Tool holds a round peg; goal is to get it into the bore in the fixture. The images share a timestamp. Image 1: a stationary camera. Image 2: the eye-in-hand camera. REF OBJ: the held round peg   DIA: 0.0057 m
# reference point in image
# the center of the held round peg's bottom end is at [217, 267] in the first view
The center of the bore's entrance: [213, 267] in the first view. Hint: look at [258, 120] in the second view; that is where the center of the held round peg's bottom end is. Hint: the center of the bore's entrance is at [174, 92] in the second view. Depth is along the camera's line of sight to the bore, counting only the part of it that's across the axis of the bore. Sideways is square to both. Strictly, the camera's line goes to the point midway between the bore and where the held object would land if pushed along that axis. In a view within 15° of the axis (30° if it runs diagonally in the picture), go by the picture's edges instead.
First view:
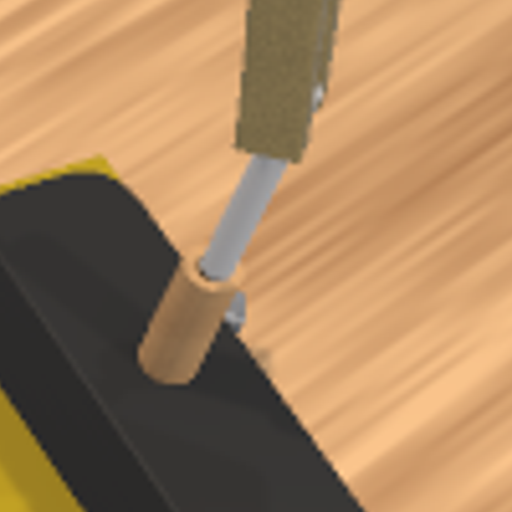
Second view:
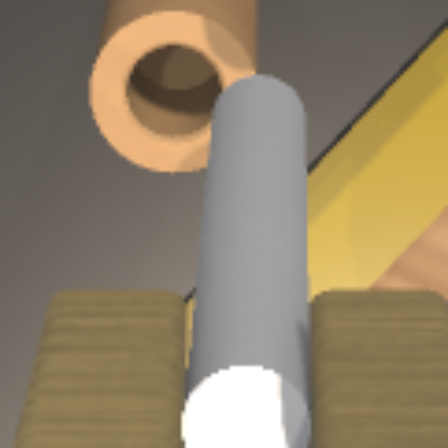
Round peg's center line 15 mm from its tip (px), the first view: [245, 208]
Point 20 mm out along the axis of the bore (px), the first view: [250, 191]
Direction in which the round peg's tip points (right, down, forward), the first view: [-0.12, 0.62, 0.77]
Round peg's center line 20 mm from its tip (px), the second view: [254, 235]
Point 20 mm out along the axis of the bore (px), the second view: [163, 199]
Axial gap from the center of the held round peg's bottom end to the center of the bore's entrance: 6.0 mm
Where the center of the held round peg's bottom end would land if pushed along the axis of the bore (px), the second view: [258, 90]
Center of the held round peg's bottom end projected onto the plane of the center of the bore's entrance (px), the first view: [206, 289]

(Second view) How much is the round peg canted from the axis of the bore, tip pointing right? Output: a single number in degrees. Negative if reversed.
0.9

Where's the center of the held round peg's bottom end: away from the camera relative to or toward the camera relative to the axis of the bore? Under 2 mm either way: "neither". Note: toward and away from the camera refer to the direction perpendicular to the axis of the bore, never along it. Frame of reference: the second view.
neither
